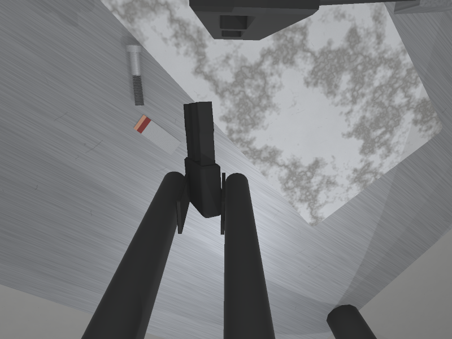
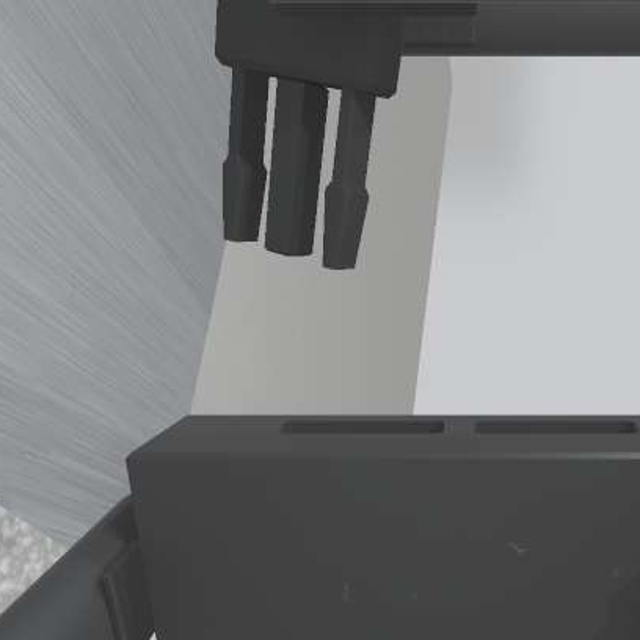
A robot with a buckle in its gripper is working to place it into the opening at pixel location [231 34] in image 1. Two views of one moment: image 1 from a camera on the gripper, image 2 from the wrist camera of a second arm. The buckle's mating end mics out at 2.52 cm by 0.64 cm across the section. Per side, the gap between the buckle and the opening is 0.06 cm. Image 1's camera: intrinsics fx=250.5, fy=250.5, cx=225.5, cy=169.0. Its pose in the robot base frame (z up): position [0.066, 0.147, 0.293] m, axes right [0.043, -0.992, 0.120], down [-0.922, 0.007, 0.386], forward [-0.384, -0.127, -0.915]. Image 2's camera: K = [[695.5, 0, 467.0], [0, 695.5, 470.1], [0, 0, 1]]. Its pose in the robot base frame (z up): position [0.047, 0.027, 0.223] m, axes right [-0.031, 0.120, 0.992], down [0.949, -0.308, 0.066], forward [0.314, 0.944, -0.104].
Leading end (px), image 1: (196, 102)
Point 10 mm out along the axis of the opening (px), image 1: (230, 64)
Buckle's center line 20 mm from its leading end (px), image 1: (199, 147)
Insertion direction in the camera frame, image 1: [0.03, -0.91, -0.41]
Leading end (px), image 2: (288, 253)
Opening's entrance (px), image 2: (362, 427)
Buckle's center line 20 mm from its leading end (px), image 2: (300, 123)
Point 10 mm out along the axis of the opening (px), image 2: (359, 365)
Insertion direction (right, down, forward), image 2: [0.00, 0.94, 0.33]
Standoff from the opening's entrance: 0.0263 m
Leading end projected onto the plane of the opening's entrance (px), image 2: (300, 405)
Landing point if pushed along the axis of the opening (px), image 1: (194, 35)
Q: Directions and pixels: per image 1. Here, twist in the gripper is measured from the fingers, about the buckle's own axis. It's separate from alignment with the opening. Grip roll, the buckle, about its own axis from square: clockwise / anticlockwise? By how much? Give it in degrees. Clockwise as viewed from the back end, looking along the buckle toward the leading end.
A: Clockwise, 23°
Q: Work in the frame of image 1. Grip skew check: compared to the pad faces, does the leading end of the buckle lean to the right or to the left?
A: Left
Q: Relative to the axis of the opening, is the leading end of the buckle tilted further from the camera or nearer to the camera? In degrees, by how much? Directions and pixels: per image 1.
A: Further, 11°
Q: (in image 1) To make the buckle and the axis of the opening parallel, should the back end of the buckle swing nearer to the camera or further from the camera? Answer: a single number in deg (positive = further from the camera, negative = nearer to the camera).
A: +11
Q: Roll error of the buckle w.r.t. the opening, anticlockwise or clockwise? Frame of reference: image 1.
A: Clockwise
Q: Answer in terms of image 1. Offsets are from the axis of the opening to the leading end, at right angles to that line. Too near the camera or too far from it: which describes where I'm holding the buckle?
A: Too far from it.
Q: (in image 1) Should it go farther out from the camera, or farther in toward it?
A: Farther in toward the camera, 14.0 mm.
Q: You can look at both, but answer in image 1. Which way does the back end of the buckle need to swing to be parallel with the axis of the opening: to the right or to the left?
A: Left
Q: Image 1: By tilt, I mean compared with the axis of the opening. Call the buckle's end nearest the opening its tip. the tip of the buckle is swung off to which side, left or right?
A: left
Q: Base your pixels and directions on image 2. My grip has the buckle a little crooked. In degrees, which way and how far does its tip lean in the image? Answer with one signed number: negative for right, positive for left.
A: 10°
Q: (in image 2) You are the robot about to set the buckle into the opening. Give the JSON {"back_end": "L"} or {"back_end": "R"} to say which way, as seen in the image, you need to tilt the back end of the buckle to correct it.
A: {"back_end": "L"}
